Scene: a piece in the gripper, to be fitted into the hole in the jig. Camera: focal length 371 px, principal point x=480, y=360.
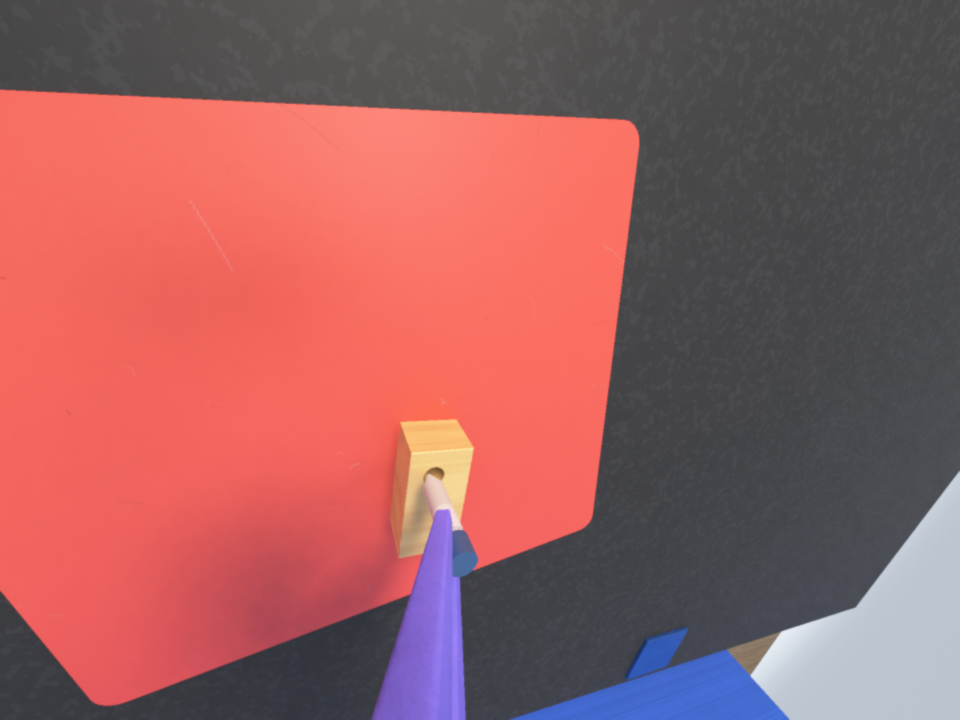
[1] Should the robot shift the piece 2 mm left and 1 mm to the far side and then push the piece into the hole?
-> Not yet. That move goes the wrong way. Shift the piece 2 mm right and 1 mm to the far side. Then guide it straight in.
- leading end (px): x=428, y=476
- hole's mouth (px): x=433, y=476
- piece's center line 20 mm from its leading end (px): x=442, y=510
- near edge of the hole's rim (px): x=430, y=468
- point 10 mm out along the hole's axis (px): x=440, y=492

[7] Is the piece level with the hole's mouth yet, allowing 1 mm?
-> yes
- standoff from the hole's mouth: 0 mm
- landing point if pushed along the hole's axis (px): x=428, y=475
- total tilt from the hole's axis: 0 degrees
